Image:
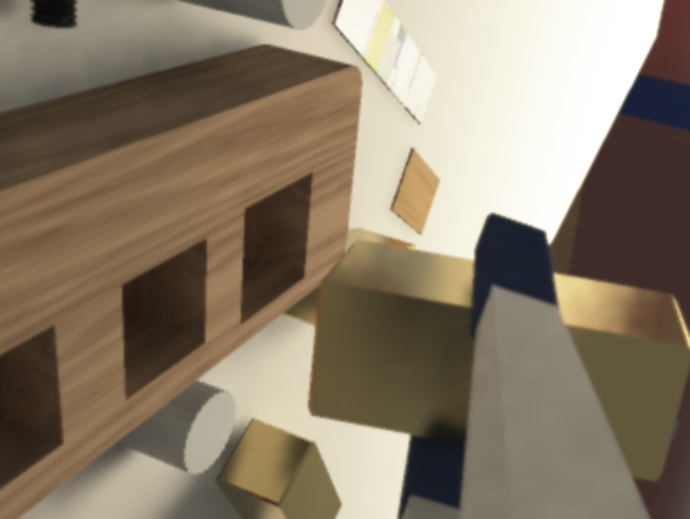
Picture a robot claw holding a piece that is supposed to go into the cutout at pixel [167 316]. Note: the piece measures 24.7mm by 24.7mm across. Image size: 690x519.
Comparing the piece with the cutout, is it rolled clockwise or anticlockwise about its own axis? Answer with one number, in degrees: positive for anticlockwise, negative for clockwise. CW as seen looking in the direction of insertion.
-7
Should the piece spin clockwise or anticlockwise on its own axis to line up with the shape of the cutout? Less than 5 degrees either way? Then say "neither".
anticlockwise
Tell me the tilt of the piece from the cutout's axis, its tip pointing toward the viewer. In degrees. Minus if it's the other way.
+10
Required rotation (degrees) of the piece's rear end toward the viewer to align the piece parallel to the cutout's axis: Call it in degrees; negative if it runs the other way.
+10
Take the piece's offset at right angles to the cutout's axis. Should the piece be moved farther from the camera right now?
Yes
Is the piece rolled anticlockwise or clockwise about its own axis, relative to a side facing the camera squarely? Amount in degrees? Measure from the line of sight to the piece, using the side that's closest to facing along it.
anticlockwise, 24 degrees
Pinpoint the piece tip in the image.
[330, 322]
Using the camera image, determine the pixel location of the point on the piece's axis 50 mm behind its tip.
[608, 373]
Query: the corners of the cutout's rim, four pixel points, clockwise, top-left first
[121, 285], [207, 237], [205, 343], [125, 401]
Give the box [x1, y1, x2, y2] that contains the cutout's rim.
[121, 237, 207, 401]
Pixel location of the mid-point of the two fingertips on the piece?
[477, 325]
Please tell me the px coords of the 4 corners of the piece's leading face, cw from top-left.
[352, 245], [340, 354], [307, 406], [319, 283]
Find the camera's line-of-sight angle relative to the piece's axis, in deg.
78 degrees
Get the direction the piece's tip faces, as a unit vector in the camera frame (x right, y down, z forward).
[-0.98, -0.17, 0.08]
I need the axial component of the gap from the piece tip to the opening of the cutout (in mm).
42.0 mm
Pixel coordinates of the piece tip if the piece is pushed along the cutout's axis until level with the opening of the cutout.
[138, 256]
